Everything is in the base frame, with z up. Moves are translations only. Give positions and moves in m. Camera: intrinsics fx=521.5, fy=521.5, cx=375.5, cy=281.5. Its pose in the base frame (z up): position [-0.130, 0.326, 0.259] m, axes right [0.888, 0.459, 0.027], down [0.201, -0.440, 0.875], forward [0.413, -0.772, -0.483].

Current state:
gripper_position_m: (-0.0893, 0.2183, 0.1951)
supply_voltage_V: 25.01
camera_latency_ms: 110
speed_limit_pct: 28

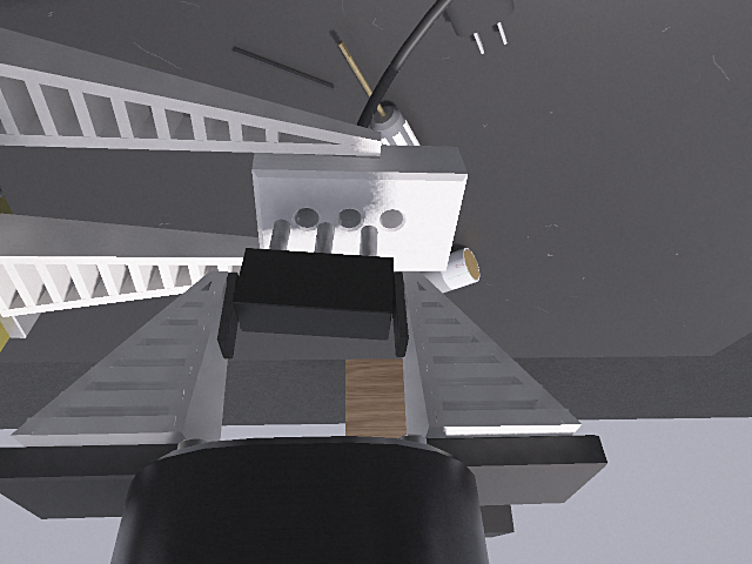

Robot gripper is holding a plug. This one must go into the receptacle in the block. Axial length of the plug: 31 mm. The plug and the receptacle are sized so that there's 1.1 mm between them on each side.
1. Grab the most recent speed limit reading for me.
28%
